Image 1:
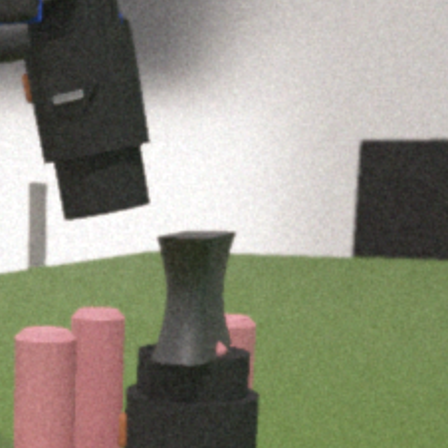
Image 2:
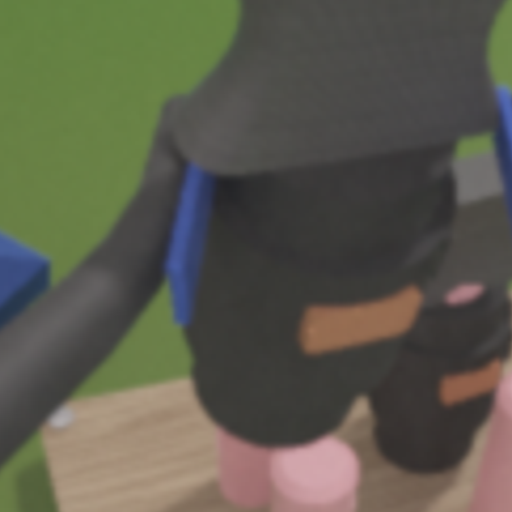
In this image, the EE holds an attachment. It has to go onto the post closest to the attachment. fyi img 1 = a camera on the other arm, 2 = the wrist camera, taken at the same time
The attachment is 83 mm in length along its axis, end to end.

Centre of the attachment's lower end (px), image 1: [107, 212]
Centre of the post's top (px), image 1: [98, 309]
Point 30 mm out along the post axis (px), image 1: [101, 200]
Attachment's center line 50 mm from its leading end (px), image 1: [74, 29]
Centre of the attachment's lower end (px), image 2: [274, 378]
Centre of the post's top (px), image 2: [314, 462]
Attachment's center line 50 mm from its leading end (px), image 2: [335, 154]
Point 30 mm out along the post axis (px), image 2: [320, 350]
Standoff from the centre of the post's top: 26.5 mm
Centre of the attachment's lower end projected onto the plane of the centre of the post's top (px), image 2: [274, 474]
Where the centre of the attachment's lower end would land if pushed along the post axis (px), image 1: [104, 306]

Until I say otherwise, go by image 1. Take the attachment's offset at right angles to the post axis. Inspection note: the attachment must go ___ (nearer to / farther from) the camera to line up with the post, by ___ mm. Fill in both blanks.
Nearer to, 7.0 mm

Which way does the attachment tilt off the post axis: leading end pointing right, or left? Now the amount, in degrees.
Right, 12°

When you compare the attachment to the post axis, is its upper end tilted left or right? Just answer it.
Left

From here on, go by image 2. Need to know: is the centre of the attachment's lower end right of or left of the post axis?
Left

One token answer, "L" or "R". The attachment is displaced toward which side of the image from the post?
L
